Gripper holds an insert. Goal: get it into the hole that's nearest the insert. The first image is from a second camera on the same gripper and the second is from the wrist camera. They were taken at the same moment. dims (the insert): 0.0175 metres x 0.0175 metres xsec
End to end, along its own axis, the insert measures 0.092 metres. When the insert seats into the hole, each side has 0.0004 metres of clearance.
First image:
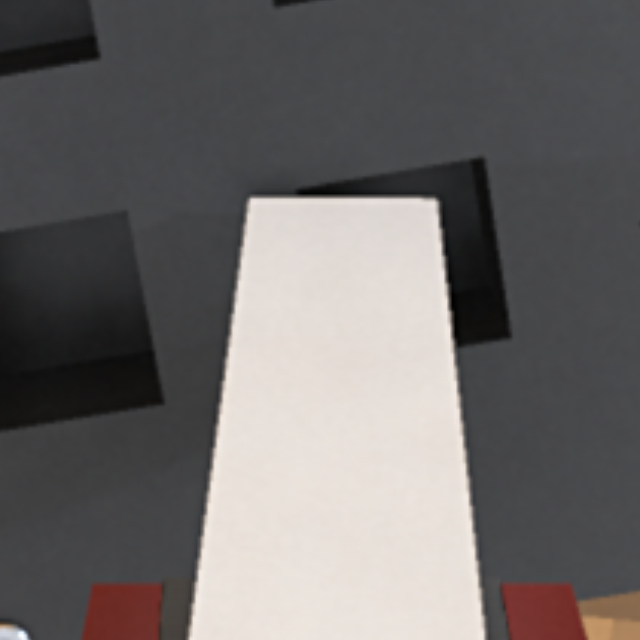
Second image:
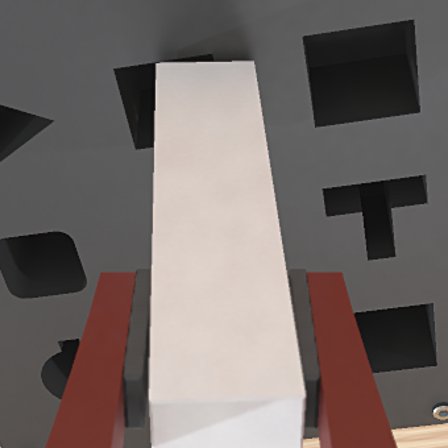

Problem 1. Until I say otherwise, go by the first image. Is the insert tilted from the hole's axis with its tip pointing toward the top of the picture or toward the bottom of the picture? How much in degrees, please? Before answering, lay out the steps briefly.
Tip at [342, 283]
50 mm back along its center line: [338, 529]
If it were straight, that would be at [366, 448]
The difference has a component of 83.4 px toward the bottom of the picture
At about 12.89 px/mm, that's 83.4 / 12.89 = 6.5 mm
Its back end leans asin(6.5 / 50) = 7° that way, so its tip points toward the top of the picture
Answer: up, 7°

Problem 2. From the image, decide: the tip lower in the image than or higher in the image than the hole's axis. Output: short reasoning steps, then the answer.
Tip at [342, 283], hole at [405, 264]
Gap along the axis ≈ 2.7 mm
Pushed straight in, it lands at [341, 277]
Its miss has a component of 12.7 px toward the bottom of the picture
Scale that way ≈ 10.06 px/mm
Offset = 12.7 / 10.06 = 1.3 mm
Answer: lower

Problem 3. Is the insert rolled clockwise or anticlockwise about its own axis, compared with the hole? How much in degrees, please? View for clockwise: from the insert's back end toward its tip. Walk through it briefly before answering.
Across its tip, its midline runs from [250, 282] to [433, 284]
Matched to the hole, that would run from [251, 297] to [432, 270]
So it's rolled about 10° clockwise
Answer: clockwise, 10°
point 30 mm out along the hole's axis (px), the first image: [428, 348]
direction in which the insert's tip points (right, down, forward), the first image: [0.05, -0.37, 0.93]
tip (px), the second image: [205, 105]
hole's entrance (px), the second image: [172, 103]
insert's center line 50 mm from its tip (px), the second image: [215, 256]
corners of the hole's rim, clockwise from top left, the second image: [113, 68], [212, 53], [229, 136], [135, 150]
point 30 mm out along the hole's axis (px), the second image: [166, 203]
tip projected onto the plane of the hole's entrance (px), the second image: [205, 97]
